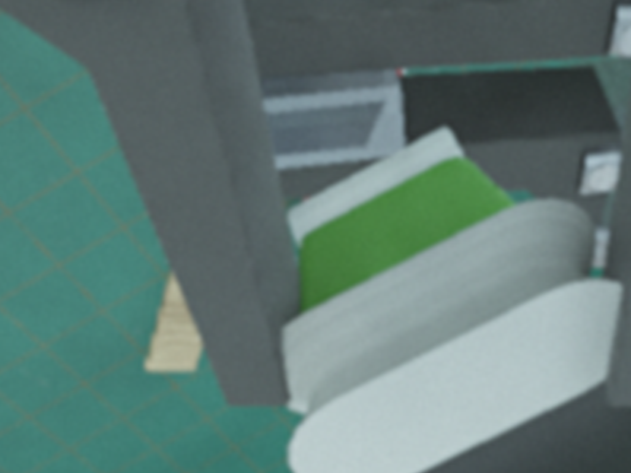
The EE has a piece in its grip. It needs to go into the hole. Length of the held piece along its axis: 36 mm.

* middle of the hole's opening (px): [300, 132]
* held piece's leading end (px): [374, 185]
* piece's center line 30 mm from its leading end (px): [449, 357]
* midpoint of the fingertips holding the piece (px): [449, 346]
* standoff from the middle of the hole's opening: 16 mm
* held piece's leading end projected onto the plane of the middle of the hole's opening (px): [362, 107]
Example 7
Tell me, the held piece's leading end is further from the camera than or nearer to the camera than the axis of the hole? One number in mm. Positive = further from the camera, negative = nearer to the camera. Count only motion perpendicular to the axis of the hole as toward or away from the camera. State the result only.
-3
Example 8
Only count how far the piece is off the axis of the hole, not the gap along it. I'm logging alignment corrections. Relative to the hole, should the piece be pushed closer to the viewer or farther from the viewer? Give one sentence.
It should be pushed farther from the viewer.
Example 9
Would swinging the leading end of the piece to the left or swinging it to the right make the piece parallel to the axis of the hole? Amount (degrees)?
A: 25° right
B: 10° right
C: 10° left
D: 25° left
B
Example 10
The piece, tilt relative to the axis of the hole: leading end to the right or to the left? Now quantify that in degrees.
left, 10°
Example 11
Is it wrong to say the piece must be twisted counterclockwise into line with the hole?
Yes
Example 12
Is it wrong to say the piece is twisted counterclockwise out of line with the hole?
No
